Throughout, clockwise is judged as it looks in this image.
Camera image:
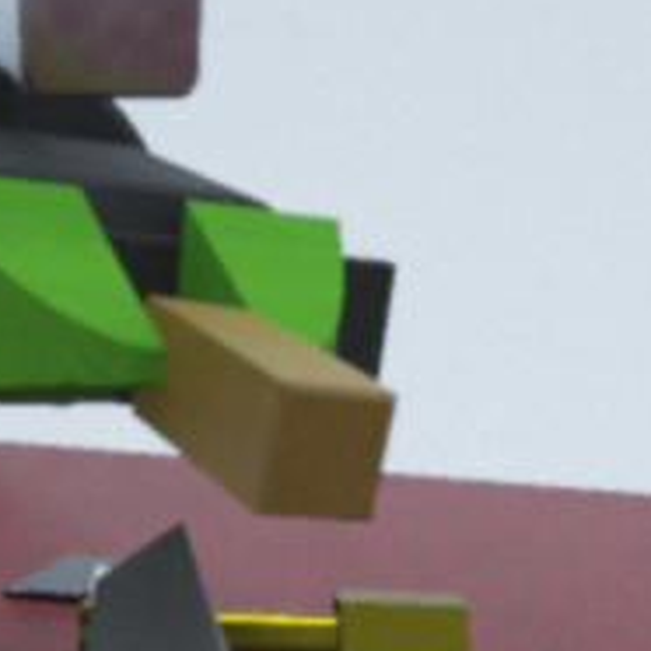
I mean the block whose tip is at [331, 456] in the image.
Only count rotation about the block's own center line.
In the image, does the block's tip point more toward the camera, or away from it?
toward
